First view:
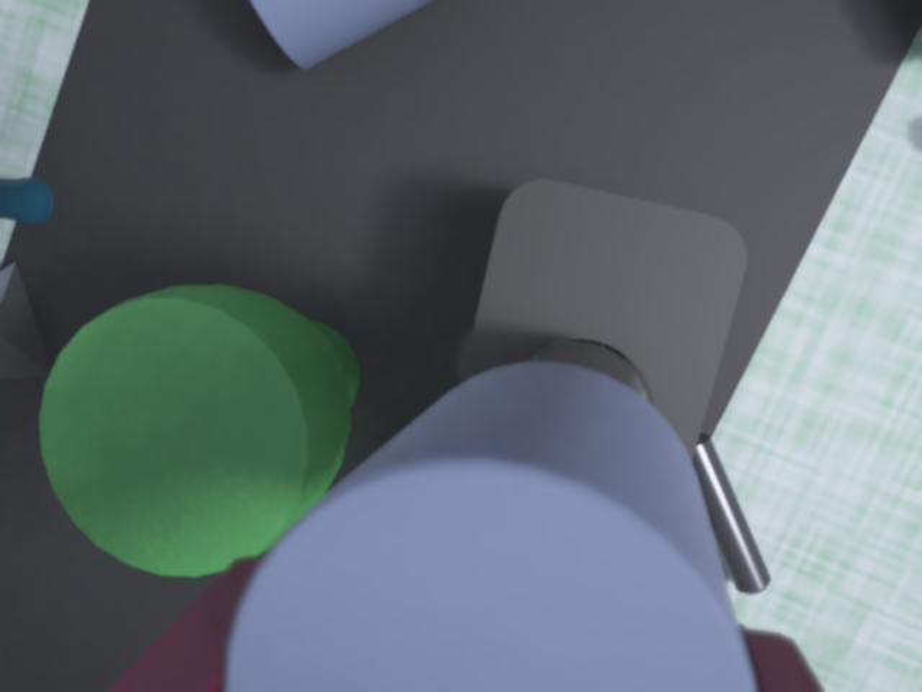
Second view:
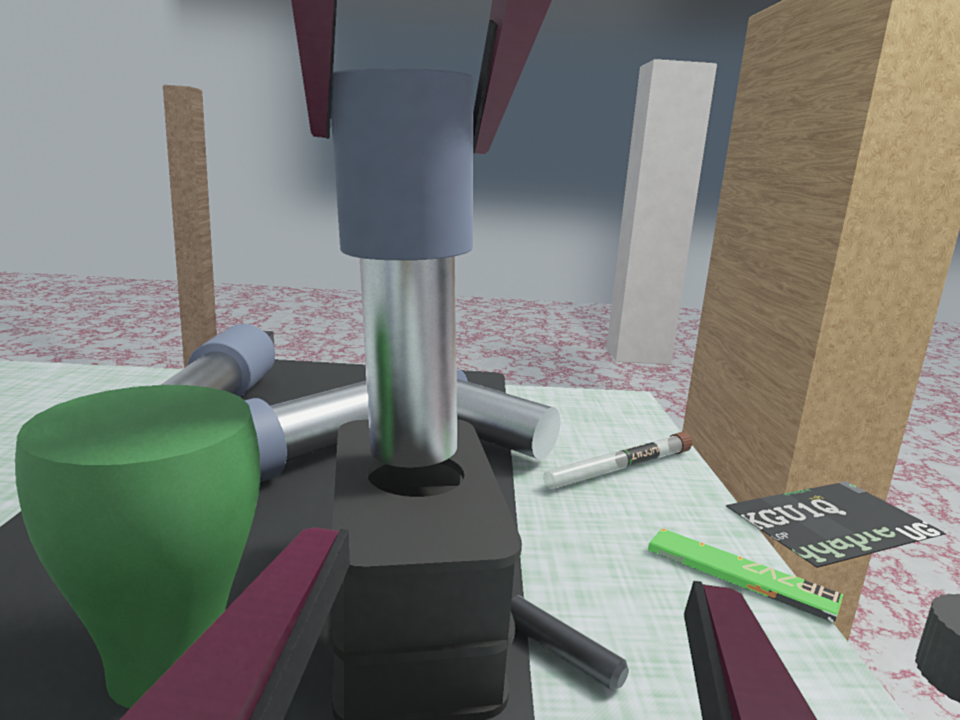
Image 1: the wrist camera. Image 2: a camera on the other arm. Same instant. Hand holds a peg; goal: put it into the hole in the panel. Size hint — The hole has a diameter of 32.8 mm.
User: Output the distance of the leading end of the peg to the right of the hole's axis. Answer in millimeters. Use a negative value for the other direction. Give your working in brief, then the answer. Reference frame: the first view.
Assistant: Tip at (576, 410), hole at (577, 412)
Gap along the axis ≈ 8.7 mm
Pushed straight in, it lands at (576, 402)
Its miss has a component of 1.2 px to the left
Scale that way ≈ 4.6 px/mm
Offset = 1.2 / 4.6 = 0.3 mm
Answer: -0.3
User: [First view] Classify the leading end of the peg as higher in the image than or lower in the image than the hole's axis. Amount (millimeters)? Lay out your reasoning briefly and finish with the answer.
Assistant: Tip at (576, 410), hole at (577, 412)
Gap along the axis ≈ 8.7 mm
Pushed straight in, it lands at (576, 402)
Its miss has a component of 10.0 px toward the top of the picture
Scale that way ≈ 4.48 px/mm
Offset = 10.0 / 4.48 = 2.2 mm
Answer: higher, 2.2 mm
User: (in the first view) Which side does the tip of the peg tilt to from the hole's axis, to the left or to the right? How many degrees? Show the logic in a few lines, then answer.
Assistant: Tip at (576, 410)
50 mm back along its center line: (555, 477)
If it were straight, that would be at (577, 477)
The difference has a component of 22.0 px to the left
At about 6.75 px/mm, that's 22.0 / 6.75 = 3.3 mm
Its tail end leans asin(3.3 / 50) = 4° that way, so its tip points to the right
Answer: right, 4°
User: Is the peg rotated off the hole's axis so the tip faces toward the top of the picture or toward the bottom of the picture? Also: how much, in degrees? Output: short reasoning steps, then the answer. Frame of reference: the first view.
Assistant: Tip at (576, 410)
50 mm back along its center line: (555, 477)
If it were straight, that would be at (577, 477)
The difference has a component of 1.5 px toward the bottom of the picture
At about 6.52 px/mm, that's 1.5 / 6.52 = 0.2 mm
Its tail end leans asin(0.2 / 50) = 0° that way
Answer: 0°
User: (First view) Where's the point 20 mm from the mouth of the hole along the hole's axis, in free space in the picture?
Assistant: (577, 433)
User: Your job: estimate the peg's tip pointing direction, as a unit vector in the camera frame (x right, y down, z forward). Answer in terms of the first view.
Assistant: [0.20, -0.12, 0.97]
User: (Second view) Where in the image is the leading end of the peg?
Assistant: (414, 446)
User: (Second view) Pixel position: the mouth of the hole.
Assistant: (416, 473)
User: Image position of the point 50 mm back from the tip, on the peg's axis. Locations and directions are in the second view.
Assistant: (409, 301)
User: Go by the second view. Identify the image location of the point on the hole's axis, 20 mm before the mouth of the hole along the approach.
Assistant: (417, 418)
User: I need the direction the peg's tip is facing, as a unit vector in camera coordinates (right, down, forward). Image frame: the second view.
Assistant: [0.00, 0.95, 0.32]
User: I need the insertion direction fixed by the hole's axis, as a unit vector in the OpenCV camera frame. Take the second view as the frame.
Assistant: [-0.06, 0.95, 0.29]
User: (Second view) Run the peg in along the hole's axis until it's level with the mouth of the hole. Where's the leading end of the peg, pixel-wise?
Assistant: (413, 470)
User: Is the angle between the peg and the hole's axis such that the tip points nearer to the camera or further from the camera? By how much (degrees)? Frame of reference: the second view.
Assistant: further, 1°
